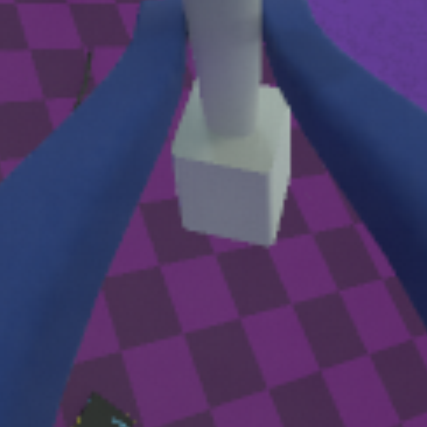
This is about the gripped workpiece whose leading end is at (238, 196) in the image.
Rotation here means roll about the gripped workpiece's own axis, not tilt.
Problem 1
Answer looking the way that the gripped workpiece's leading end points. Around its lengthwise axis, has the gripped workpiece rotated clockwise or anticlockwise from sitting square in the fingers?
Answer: clockwise
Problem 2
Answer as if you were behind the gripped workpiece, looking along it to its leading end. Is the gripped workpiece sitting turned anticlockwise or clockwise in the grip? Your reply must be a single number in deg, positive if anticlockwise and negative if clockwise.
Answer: -18
